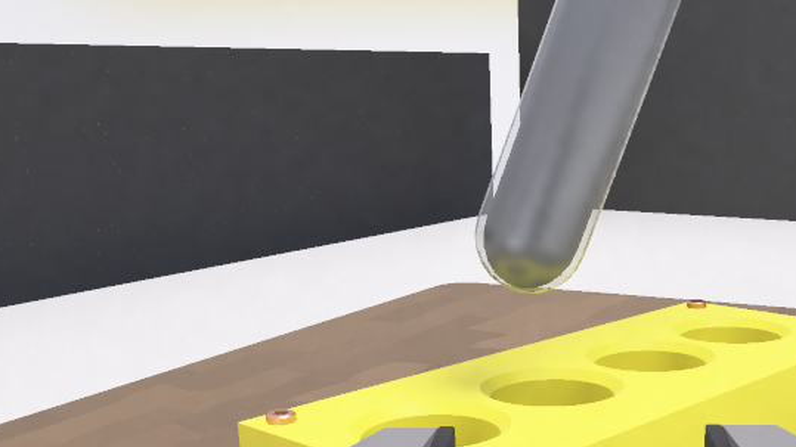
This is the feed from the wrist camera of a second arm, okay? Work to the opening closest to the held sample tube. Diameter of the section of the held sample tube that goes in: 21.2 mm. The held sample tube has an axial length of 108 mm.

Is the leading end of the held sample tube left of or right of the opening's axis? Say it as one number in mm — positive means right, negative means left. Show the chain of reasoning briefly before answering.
Tip at [511, 288], opening at [552, 386]
Gap along the axis ≈ 21.0 mm
Pushed straight in, it lands at [514, 395]
Its miss has a component of 37.9 px left
Scale that way ≈ 5.08 px/mm
Offset = 37.9 / 5.08 = 7.5 mm
Answer: -7.5

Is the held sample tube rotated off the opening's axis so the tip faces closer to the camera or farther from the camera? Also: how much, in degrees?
5° closer

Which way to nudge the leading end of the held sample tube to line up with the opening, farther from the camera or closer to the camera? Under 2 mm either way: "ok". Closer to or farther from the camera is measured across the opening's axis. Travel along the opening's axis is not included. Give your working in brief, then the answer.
Tip at [511, 288], opening at [552, 386]
Gap along the axis ≈ 21.0 mm
Pushed straight in, it lands at [514, 395]
Its miss has a component of 8.6 px closer to the camera
Scale that way ≈ 1.38 px/mm
Offset = 8.6 / 1.38 = 6.2 mm
Answer: farther
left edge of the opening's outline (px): [489, 387]
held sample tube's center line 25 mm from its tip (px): [558, 162]
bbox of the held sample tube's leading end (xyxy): [501, 284, 522, 292]
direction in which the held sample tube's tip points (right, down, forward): [-0.36, 0.92, 0.17]
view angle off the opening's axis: 74°
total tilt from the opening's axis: 22°
